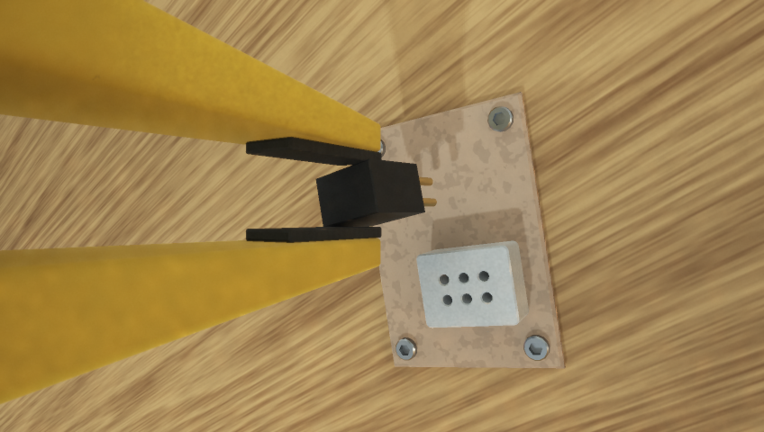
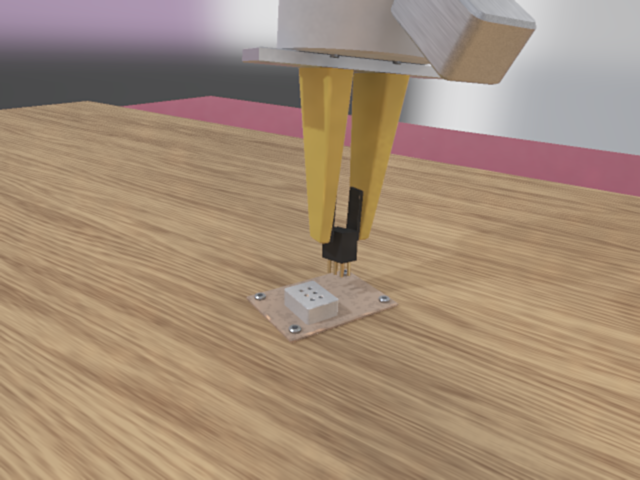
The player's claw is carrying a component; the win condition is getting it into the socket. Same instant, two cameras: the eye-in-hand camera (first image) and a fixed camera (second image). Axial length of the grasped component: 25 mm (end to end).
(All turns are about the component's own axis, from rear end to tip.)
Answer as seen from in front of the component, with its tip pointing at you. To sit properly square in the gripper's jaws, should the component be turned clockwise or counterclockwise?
counterclockwise
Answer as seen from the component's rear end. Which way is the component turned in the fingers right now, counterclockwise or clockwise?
counterclockwise
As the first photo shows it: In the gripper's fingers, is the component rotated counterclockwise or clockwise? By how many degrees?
counterclockwise, 12°
